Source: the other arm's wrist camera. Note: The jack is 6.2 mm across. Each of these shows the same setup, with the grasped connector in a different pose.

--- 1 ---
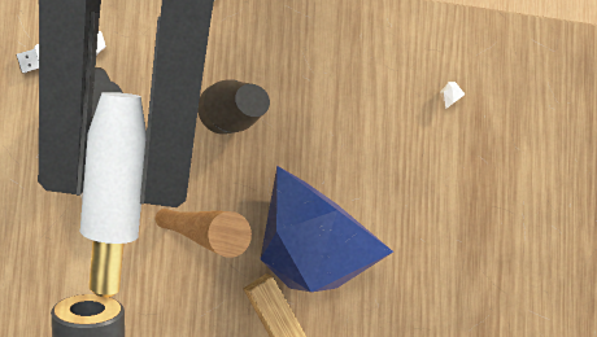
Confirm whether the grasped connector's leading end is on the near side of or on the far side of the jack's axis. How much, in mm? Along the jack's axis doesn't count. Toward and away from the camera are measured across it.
2.4 mm to the far side

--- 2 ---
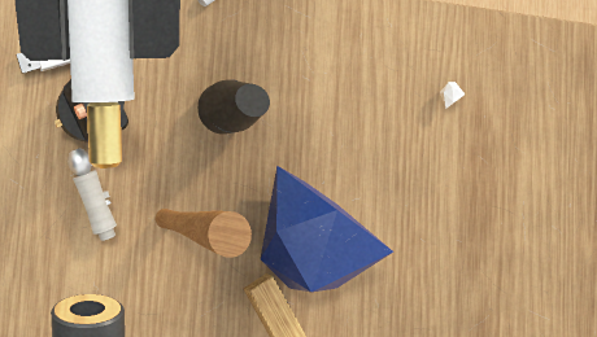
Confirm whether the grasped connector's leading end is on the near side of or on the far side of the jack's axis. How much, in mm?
0.9 mm to the near side

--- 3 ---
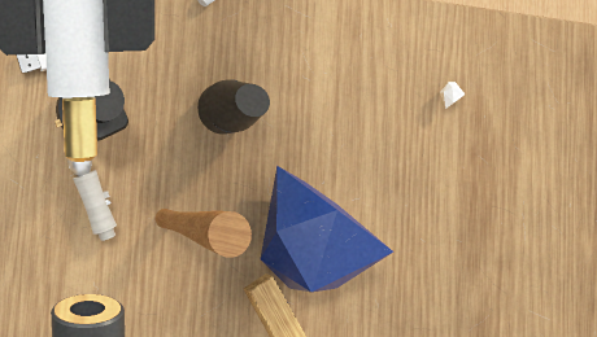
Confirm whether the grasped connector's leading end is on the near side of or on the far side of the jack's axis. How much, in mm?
0.0 mm

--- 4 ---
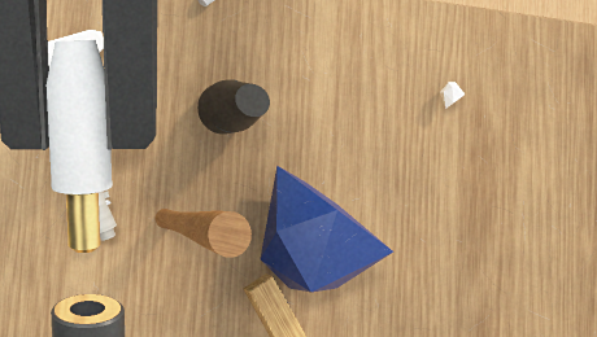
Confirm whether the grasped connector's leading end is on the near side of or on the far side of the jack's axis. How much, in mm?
0.3 mm to the near side

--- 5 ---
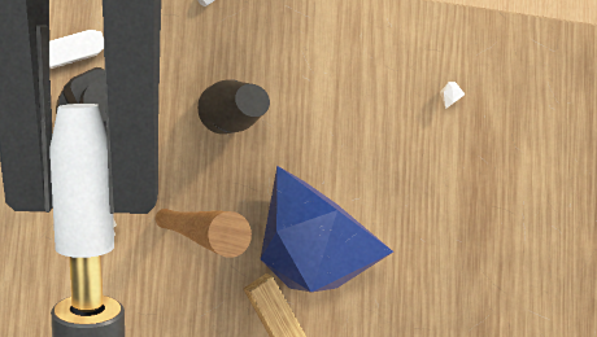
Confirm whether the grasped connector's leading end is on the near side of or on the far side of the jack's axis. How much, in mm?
0.1 mm to the far side
